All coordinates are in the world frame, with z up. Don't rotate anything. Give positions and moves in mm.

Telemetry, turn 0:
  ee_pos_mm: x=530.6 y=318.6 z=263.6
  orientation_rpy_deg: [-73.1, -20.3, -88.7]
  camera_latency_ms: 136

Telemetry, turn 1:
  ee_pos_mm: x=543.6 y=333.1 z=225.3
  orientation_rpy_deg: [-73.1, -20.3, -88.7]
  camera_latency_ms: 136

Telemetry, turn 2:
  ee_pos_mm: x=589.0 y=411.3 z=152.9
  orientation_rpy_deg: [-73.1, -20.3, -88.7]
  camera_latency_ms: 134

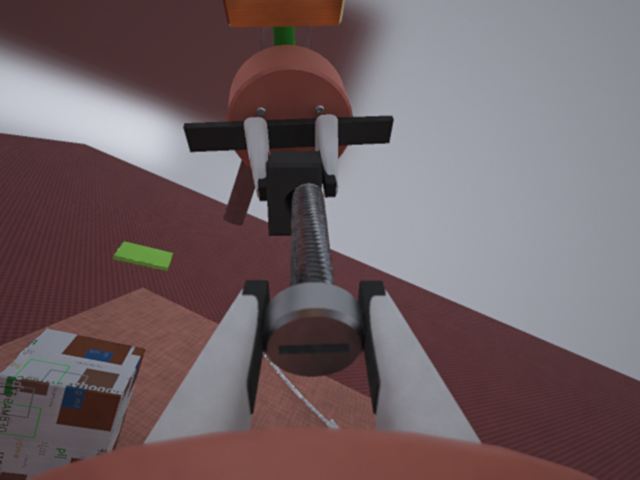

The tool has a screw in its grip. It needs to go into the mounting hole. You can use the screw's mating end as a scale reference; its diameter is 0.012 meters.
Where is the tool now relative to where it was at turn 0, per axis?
x=58.4 y=92.7 z=-110.7
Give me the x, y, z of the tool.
x=589.0 y=411.3 z=152.9
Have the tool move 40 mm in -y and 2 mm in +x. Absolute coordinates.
x=591.0 y=371.3 z=152.9
